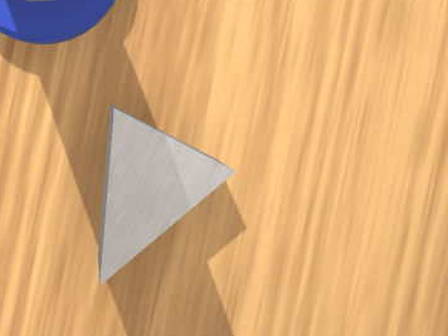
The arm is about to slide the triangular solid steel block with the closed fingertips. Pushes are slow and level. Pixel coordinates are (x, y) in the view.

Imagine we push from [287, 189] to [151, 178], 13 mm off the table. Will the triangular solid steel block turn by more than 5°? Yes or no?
Yes
